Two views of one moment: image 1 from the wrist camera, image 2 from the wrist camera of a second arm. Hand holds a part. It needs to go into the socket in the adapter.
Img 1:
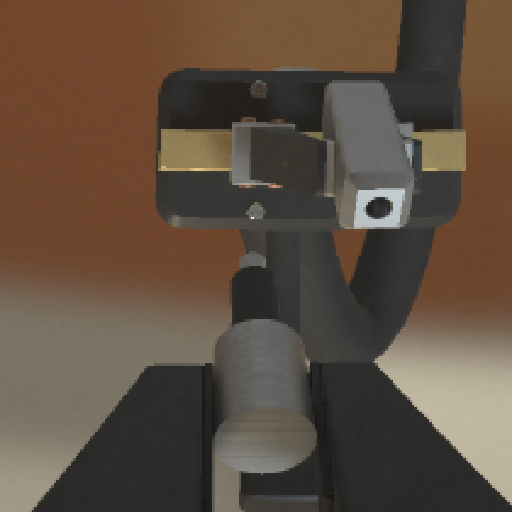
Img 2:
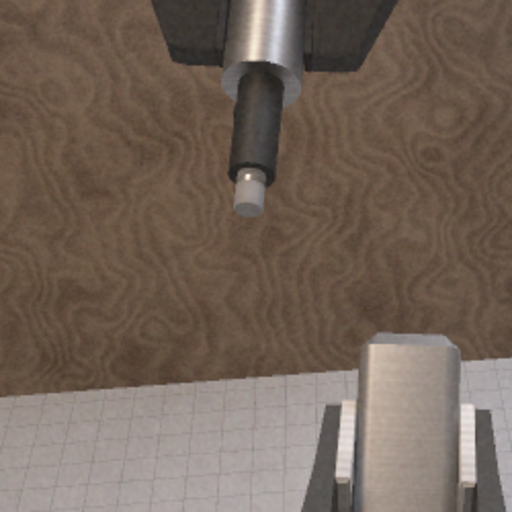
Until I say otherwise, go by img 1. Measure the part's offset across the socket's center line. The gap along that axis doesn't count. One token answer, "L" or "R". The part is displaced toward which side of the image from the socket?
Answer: L
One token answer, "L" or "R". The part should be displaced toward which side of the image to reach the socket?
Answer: R
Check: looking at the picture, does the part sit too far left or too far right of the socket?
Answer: Too far left
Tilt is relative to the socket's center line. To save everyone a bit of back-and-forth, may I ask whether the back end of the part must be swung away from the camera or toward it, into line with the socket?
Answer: Away
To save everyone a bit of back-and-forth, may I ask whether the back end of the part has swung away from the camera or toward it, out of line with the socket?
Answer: Toward
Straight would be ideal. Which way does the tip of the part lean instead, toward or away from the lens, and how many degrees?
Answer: Away from the lens, 7°
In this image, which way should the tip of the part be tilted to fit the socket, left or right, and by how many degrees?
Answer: Right, 2 degrees
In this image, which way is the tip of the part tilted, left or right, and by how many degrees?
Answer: Left, 2 degrees
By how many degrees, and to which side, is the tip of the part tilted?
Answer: 2° to the left
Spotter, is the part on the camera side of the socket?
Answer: Yes
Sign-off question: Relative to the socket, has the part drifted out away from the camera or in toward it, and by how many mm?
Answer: In toward the camera, 12 mm
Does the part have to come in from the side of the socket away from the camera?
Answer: No
